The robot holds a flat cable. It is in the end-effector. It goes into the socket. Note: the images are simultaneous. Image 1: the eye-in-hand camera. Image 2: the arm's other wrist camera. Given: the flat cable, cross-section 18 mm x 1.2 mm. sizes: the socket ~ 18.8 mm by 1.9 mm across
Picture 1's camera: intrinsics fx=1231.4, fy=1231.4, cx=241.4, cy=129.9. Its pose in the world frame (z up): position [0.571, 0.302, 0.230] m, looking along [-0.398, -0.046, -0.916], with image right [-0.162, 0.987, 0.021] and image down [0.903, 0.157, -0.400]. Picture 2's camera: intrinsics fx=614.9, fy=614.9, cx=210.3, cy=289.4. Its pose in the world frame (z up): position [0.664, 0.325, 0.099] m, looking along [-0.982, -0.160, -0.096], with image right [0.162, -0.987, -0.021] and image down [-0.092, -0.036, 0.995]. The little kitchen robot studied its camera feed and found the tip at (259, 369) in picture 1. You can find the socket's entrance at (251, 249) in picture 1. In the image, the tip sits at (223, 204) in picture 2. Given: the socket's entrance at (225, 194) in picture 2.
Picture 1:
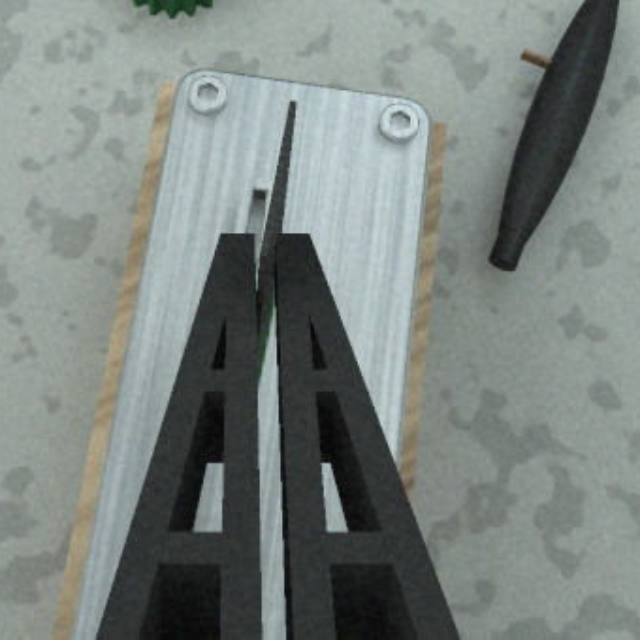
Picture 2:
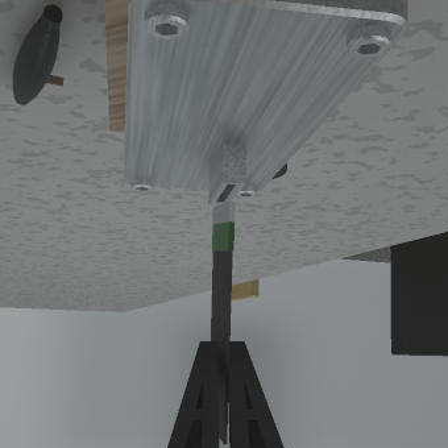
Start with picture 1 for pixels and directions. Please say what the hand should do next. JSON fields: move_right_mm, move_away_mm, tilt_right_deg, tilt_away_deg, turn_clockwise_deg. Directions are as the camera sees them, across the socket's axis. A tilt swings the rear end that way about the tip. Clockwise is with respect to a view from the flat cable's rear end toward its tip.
{"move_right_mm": -2.9, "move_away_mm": 18.6, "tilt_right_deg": 1, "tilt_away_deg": -9, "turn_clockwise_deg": -2}
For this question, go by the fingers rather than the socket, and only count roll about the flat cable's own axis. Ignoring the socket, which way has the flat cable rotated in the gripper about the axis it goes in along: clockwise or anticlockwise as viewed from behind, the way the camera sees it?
clockwise
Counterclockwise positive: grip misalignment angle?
-10°
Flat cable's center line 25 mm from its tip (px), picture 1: (267, 286)
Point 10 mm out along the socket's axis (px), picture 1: (253, 227)
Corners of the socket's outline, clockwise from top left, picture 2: (228, 184), (236, 185), (223, 203), (215, 203)
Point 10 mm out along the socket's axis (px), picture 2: (225, 234)
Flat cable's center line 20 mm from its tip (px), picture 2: (220, 296)
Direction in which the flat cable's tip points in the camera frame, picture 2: [0.03, -1.00, -0.07]
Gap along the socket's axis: 7 mm
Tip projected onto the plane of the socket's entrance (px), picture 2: (224, 173)
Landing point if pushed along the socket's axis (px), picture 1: (257, 380)
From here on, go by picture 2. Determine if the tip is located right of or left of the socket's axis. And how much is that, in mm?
0 mm
